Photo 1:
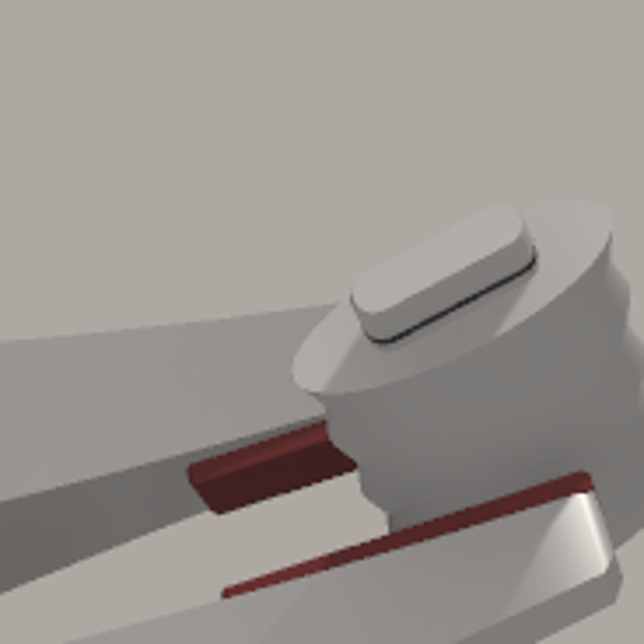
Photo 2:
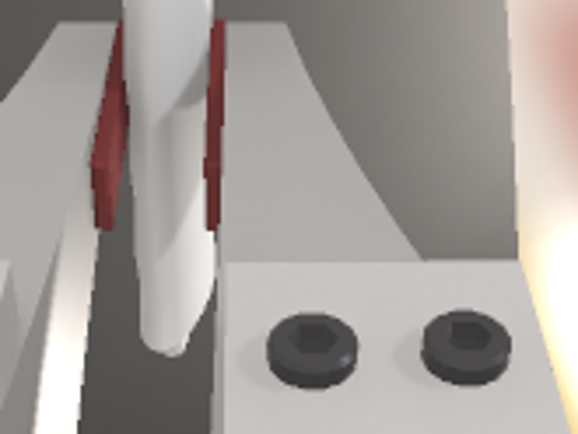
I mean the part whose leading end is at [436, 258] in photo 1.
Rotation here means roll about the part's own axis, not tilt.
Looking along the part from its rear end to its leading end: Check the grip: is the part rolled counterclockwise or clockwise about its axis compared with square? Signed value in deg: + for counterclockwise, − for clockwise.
-10
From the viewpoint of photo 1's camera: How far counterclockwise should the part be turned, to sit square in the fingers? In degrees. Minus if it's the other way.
-10
